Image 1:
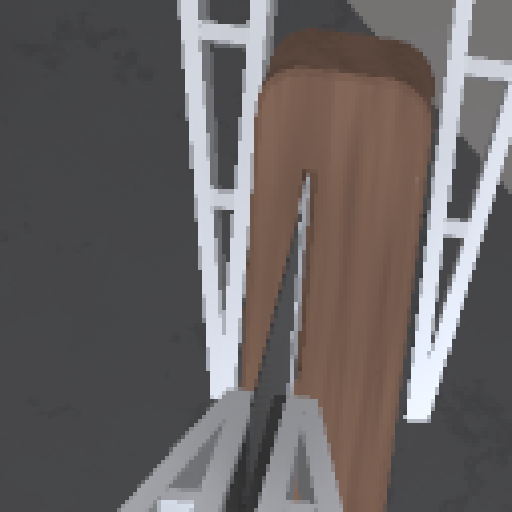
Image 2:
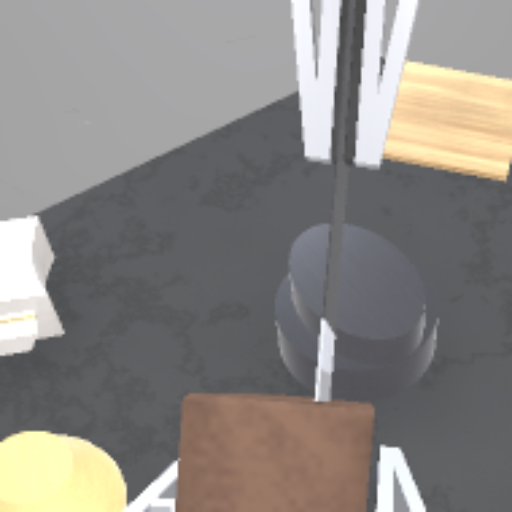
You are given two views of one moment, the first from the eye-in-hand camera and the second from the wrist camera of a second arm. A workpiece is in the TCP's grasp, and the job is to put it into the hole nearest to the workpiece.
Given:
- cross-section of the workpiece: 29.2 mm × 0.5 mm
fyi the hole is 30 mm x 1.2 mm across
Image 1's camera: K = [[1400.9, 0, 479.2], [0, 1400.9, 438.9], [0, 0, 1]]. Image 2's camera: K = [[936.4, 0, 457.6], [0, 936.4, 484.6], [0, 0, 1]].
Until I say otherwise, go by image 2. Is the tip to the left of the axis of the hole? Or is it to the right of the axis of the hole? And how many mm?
0.0 mm
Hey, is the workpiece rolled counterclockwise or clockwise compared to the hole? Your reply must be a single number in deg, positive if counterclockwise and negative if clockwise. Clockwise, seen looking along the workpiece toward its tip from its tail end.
0
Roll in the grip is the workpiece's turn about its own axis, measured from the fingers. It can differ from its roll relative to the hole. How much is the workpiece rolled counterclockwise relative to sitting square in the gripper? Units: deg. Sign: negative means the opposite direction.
0
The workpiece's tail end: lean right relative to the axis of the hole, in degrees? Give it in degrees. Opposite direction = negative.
0
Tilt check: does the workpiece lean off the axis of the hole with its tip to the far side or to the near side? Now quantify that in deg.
0 deg
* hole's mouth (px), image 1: (301, 281)
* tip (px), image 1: (301, 281)
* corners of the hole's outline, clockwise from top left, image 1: (304, 172), (314, 174), (298, 380), (289, 379)
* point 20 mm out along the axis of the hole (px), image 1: (284, 357)
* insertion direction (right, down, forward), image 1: [-0.01, -0.54, 0.84]
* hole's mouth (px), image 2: (322, 402)
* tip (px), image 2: (322, 401)
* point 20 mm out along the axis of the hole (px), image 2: (334, 255)
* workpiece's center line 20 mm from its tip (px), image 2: (335, 254)
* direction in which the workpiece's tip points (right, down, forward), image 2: [-0.10, 0.99, 0.08]
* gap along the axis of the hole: 0.2 mm
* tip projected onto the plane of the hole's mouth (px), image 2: (322, 402)
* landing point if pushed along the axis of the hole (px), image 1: (301, 281)
